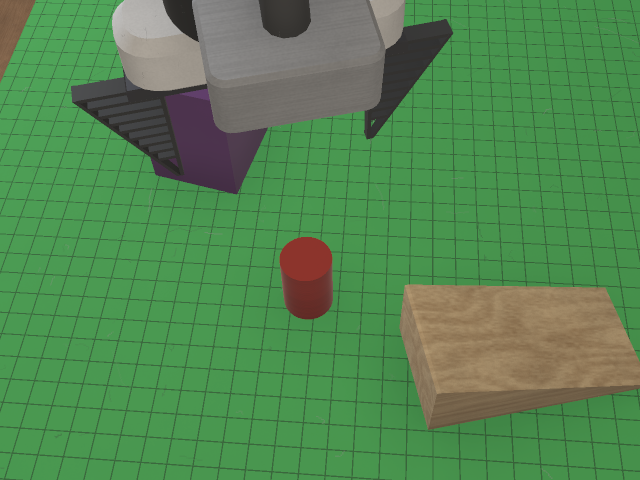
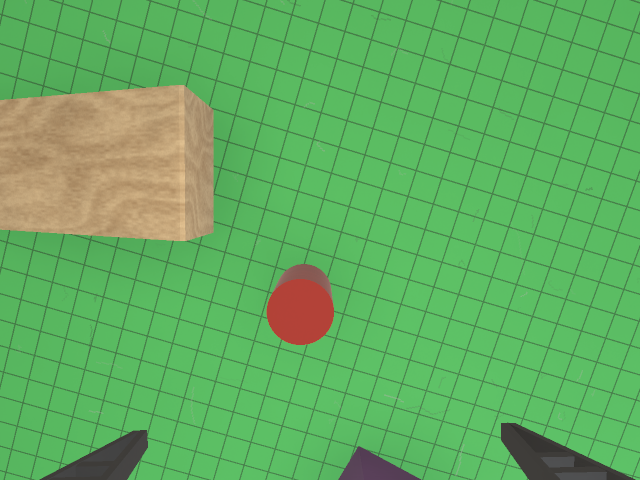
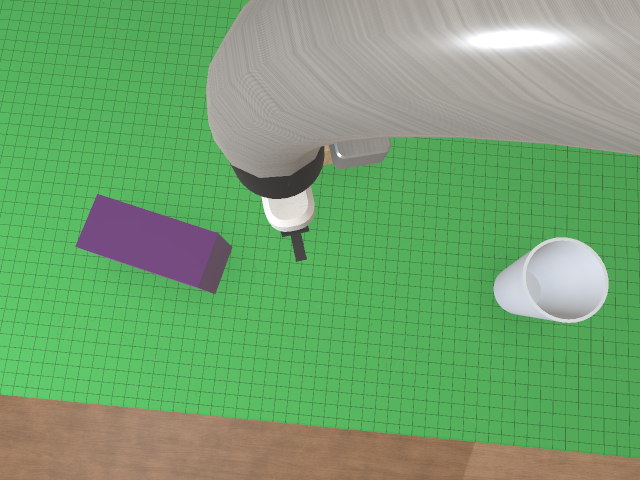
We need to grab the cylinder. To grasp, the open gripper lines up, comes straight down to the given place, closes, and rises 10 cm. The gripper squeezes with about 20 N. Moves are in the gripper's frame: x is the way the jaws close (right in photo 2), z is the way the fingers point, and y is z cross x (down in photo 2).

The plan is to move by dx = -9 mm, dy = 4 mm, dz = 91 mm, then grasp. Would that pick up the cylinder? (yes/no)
no
